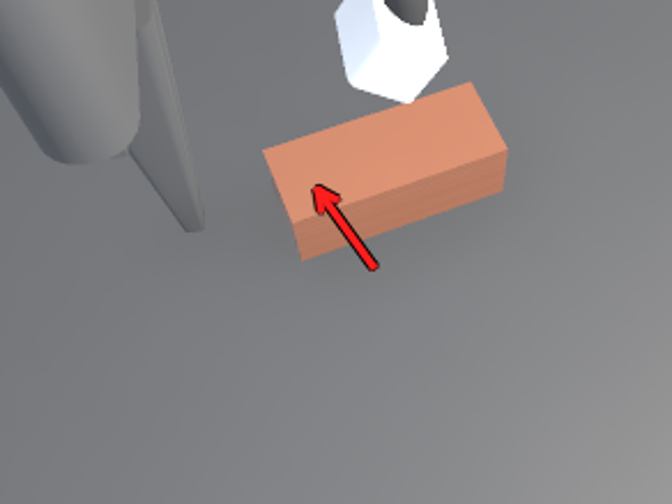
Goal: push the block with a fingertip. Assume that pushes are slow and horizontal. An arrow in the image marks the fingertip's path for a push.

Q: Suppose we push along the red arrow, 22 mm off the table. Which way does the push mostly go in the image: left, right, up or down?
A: up

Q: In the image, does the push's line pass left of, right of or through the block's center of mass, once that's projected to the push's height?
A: Left of it

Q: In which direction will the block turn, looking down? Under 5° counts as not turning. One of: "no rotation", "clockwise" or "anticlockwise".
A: clockwise
